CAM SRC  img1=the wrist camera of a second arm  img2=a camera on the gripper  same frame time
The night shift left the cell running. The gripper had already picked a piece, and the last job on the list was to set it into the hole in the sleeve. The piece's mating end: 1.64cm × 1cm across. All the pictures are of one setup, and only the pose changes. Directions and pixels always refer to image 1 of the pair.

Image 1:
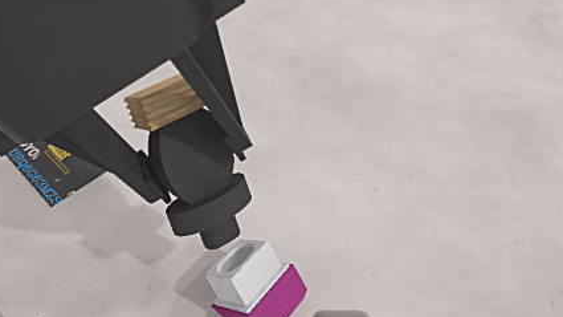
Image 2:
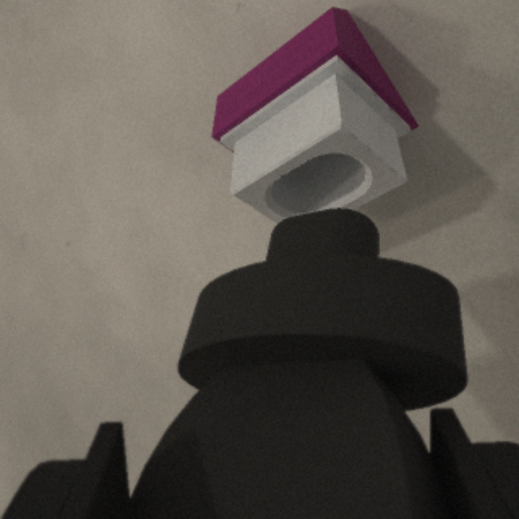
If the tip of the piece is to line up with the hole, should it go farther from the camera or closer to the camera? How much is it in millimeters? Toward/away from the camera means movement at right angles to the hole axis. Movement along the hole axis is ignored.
2.8 mm farther
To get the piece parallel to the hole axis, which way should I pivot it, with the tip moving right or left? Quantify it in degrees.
9 degrees right
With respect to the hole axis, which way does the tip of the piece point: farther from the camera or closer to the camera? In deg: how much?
2 degrees farther
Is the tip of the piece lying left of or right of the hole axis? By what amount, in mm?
0.9 mm left

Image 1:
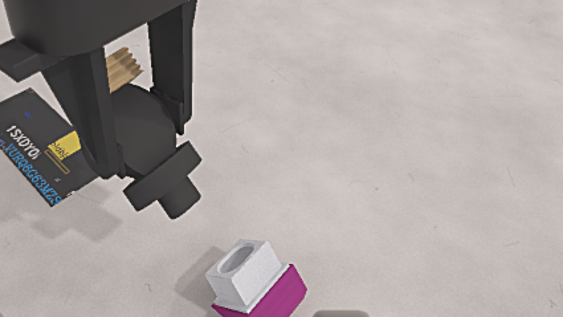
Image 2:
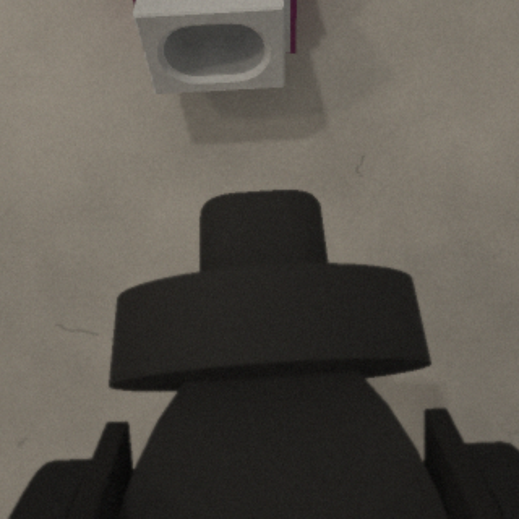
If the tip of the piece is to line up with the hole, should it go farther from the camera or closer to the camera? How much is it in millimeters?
0.6 mm farther
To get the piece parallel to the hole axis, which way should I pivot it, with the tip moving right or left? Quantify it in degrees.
5 degrees left
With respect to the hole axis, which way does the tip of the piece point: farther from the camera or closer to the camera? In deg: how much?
7 degrees closer
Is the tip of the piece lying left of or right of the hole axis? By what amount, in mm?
7.3 mm left

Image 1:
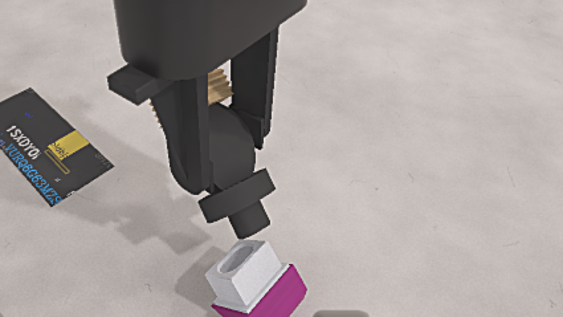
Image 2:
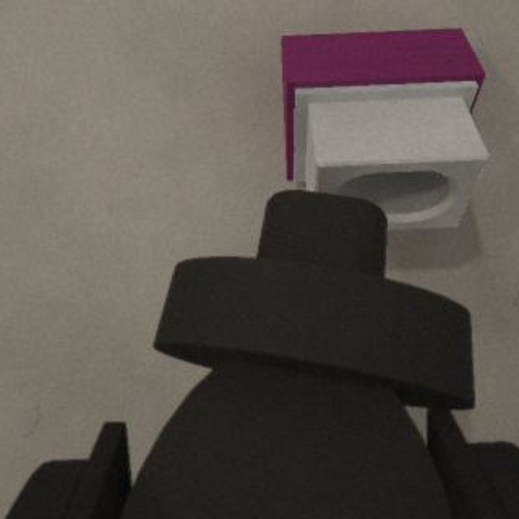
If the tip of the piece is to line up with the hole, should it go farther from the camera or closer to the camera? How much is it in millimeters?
1.4 mm closer
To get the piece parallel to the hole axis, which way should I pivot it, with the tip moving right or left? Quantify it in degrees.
5 degrees right
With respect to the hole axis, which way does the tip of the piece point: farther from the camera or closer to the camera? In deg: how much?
15 degrees closer
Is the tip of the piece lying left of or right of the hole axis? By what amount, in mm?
12.2 mm right

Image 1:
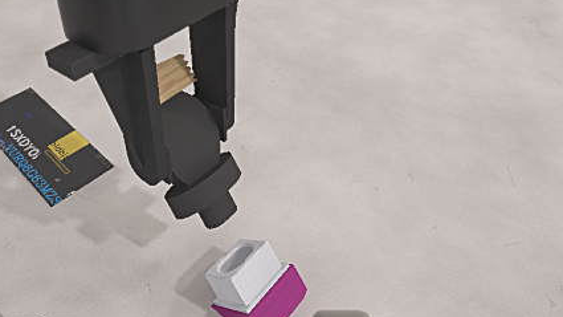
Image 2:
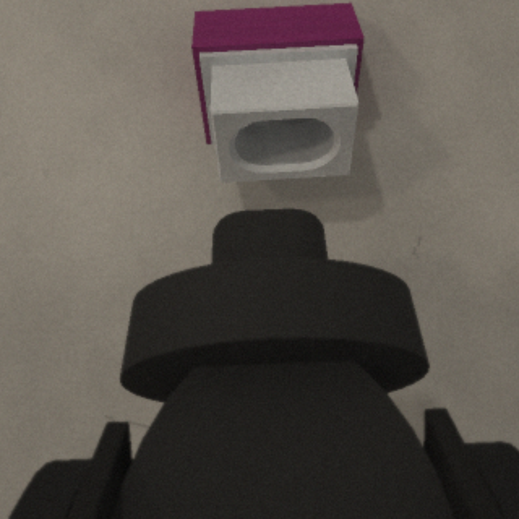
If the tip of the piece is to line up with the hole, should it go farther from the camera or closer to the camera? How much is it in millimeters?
2.1 mm closer
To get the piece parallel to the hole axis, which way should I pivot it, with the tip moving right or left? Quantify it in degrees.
1 degree right
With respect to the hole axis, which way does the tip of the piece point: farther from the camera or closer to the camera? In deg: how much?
1 degree closer
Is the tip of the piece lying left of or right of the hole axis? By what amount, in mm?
3.2 mm right

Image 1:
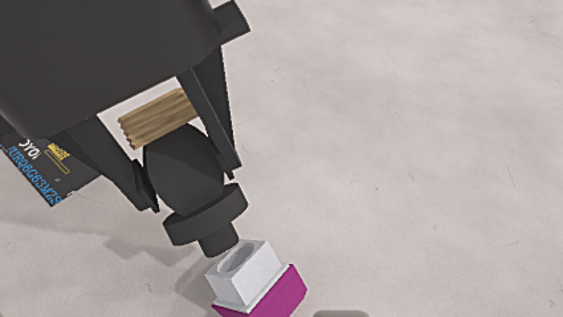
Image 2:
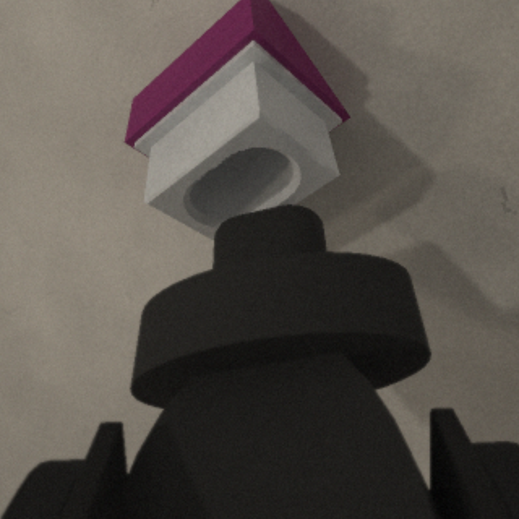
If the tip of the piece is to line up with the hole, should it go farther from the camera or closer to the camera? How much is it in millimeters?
4.6 mm closer
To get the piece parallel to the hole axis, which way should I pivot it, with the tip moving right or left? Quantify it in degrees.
3 degrees right
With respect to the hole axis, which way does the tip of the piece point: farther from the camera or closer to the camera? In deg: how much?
2 degrees closer
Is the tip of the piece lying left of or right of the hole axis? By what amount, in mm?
2.7 mm left
